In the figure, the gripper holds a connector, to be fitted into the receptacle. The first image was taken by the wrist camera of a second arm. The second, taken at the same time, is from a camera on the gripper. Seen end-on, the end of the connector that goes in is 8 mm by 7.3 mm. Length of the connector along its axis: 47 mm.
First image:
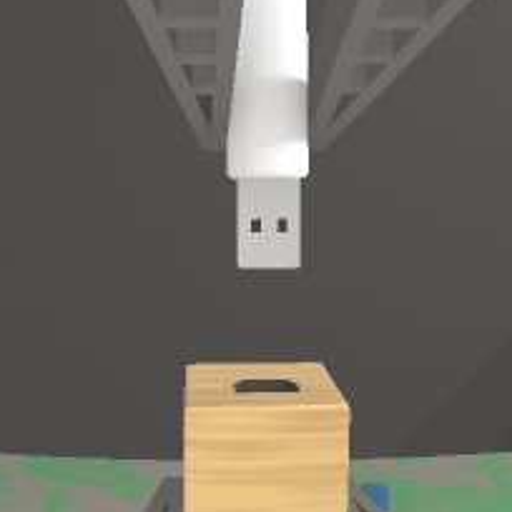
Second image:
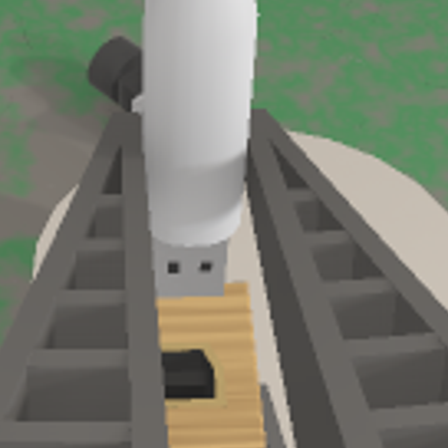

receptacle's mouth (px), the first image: (265, 386)
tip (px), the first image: (267, 265)
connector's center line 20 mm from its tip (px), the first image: (266, 118)
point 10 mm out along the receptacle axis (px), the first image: (266, 313)
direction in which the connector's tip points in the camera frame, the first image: [0.00, 1.00, -0.09]
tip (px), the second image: (186, 274)
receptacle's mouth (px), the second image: (179, 374)
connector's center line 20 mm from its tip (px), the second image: (193, 156)
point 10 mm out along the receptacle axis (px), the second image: (182, 327)
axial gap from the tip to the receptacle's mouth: 16.0 mm
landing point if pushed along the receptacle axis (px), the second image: (181, 353)
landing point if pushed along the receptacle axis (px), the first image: (266, 380)
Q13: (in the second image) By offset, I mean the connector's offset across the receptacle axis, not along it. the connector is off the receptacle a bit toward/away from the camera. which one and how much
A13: away, 3.3 mm
